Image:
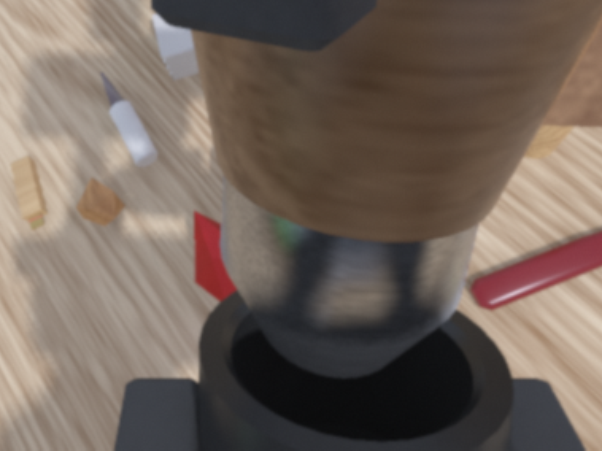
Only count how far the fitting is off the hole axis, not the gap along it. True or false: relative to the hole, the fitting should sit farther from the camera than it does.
False
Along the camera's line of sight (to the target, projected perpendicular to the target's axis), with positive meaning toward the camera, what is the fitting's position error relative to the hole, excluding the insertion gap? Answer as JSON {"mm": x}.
{"mm": -1}
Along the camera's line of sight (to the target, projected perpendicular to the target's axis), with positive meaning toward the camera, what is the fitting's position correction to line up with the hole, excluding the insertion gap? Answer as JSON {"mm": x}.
{"mm": 1}
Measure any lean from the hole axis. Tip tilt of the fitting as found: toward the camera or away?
As found, the tip is tilted 13° away from the camera.
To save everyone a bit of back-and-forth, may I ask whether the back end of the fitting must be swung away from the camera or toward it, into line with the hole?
Away
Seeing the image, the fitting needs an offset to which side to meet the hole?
The right
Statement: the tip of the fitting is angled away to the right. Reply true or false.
false
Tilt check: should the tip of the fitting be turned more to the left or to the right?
right
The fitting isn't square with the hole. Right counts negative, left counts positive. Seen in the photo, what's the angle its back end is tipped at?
-5°
